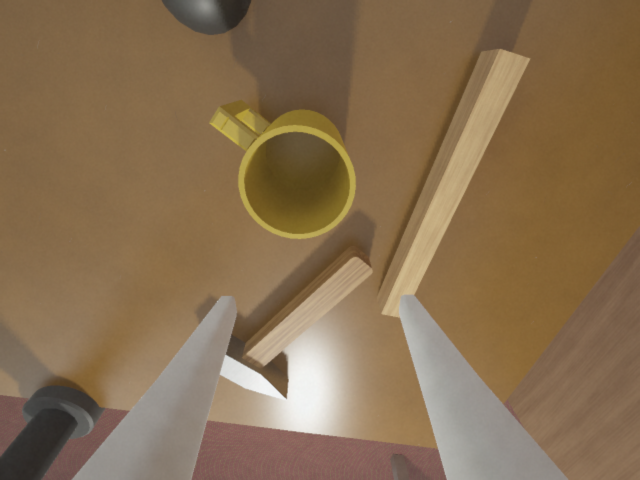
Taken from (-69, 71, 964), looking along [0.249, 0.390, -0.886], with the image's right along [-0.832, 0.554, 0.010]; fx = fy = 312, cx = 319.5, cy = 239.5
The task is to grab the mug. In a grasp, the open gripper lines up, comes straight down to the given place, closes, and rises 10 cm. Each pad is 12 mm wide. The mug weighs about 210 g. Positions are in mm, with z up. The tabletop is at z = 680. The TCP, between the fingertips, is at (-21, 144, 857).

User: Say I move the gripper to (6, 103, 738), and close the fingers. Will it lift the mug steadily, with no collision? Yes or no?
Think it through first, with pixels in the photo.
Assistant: Open fingertips: (207, 180) and (303, 180)
Their height above the table: 58 mm
Way in: clear.
The fingers overlap it by 38 mm from their tips.
Width at the pads: 7 mm
Once gripped, the pads press on it about 10° from head-on.
Weight: about 210 g
Center of mass: (294, 159), 31 mm horizontally from the middle of where it's gripped
The pads can hold that.
Answer: Yes

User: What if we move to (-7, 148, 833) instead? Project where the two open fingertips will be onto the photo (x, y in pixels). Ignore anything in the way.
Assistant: (231, 292) and (368, 290)

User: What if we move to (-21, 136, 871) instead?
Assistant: (215, 316) and (399, 314)

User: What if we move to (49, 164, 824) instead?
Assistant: (182, 343) and (299, 342)

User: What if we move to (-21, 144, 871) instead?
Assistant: (227, 328) and (408, 326)
